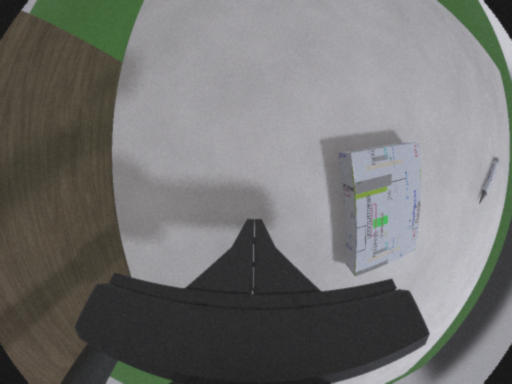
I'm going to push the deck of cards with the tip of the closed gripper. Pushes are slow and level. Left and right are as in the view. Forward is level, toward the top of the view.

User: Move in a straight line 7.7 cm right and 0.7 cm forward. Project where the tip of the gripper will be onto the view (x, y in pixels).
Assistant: [370, 210]

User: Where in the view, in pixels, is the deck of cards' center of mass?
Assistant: [385, 208]

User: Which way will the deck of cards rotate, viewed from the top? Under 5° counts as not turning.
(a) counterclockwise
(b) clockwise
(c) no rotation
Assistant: c

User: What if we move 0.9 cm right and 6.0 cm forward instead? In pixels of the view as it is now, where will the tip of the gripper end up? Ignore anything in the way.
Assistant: [269, 119]
